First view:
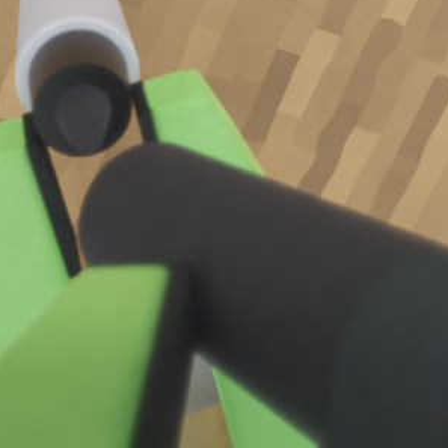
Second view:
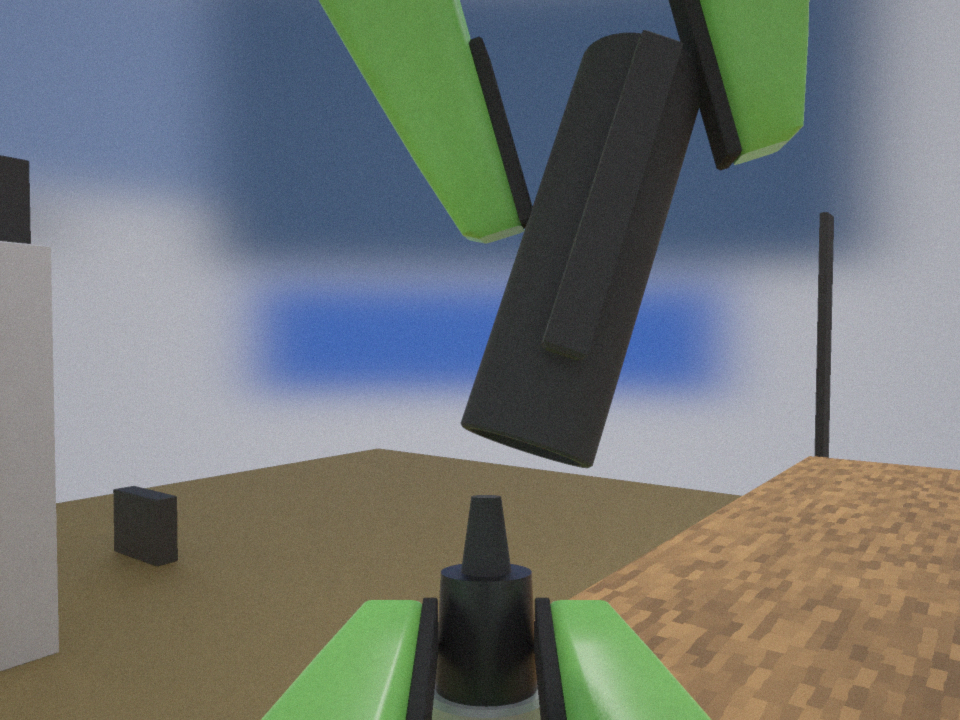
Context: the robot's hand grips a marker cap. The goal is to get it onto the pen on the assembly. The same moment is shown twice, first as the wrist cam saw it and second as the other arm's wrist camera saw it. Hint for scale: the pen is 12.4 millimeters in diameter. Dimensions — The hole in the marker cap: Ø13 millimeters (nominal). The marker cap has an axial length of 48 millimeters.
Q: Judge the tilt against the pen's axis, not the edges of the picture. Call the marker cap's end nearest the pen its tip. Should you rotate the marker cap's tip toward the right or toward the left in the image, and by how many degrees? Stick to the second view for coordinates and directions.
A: Toward the right, 18°

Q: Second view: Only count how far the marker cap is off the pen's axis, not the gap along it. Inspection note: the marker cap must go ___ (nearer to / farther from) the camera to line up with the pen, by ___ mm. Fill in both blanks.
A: Farther from, 7.9 mm

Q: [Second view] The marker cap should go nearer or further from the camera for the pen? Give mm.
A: Further, 7.9 mm.

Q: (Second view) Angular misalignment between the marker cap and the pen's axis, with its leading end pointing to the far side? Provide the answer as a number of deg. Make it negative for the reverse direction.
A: -6

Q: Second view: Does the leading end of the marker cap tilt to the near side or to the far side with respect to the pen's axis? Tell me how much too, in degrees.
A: near side, 6°

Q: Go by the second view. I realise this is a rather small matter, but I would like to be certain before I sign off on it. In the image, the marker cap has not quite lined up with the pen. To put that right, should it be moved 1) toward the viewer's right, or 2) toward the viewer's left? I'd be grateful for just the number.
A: 2

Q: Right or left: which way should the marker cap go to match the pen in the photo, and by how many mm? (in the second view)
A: Left, 4.6 mm
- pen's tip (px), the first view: (86, 137)
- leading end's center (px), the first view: (151, 216)
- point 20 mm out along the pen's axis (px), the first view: (97, 214)
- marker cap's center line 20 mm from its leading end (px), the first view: (238, 265)
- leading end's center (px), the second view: (525, 447)
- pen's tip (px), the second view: (486, 496)
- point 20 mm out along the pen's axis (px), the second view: (486, 334)
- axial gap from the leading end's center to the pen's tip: 6.3 mm
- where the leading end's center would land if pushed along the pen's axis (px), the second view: (525, 504)
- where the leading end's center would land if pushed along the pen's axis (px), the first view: (145, 193)

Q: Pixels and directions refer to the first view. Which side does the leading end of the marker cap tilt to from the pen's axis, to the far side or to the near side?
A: far side

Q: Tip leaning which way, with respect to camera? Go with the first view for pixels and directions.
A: Away from the camera.
